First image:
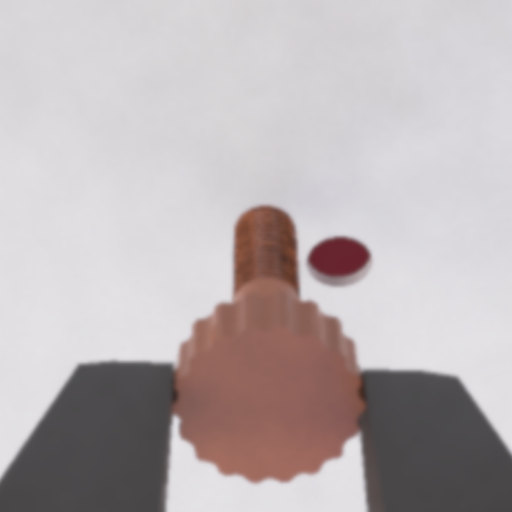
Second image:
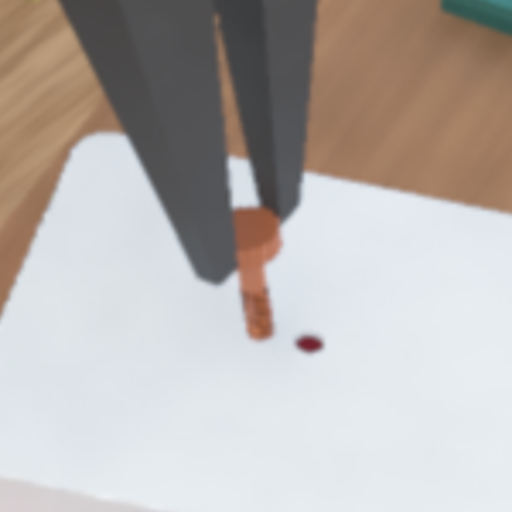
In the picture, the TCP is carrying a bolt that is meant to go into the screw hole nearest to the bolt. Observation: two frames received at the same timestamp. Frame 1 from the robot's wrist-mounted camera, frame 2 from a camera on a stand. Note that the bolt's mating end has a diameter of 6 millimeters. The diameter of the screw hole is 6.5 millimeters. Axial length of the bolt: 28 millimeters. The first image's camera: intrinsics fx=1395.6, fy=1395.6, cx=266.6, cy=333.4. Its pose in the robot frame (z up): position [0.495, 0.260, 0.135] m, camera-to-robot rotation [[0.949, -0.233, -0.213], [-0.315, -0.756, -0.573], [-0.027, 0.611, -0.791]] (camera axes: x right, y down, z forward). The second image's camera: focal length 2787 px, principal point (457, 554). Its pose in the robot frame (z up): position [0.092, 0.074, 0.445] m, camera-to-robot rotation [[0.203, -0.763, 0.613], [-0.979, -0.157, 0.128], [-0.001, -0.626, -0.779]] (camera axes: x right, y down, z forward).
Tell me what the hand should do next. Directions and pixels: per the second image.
Tilt the bolt's rear end 9° right and 6° to the near side, pivoting on its tip. Shift the bolt 10.1 mm right and 2.5 mm to the far side. Then push it straight in.
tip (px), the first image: (265, 232)
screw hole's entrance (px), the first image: (339, 262)
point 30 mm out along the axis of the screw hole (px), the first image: (353, 495)
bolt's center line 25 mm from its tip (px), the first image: (268, 385)
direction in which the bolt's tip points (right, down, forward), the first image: [-0.01, -0.53, 0.85]
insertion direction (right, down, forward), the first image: [0.00, -0.67, 0.74]
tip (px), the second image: (261, 332)
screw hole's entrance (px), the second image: (309, 342)
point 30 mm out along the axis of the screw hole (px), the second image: (316, 241)
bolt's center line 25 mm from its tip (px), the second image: (246, 239)
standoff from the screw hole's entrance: 4.8 mm
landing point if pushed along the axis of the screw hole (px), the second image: (260, 348)
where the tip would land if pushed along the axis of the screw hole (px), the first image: (265, 200)

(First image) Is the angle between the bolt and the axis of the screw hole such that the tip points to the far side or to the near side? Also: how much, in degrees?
far side, 10°

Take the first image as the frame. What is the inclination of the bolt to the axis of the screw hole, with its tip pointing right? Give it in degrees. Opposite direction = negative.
-1
